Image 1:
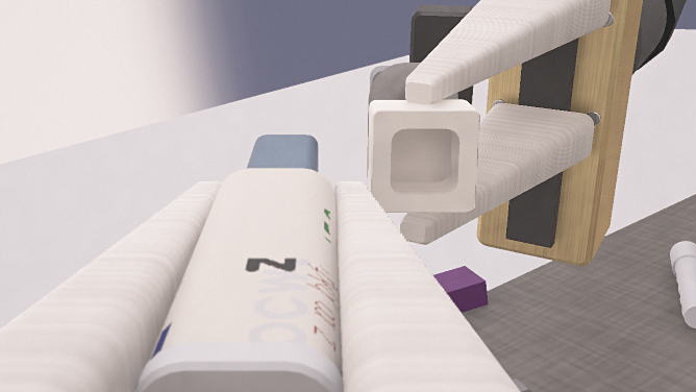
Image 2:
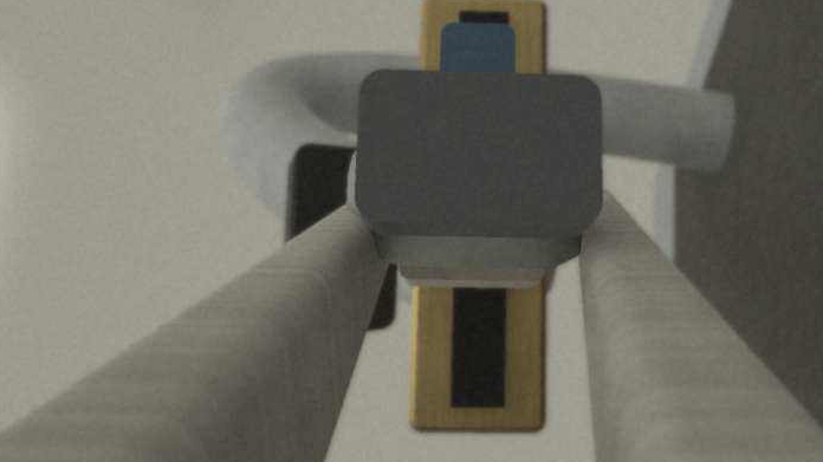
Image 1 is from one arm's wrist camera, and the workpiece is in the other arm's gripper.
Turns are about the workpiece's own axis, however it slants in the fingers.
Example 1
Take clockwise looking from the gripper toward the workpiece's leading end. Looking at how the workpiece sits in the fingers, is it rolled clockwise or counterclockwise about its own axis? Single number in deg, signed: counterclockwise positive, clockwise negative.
0
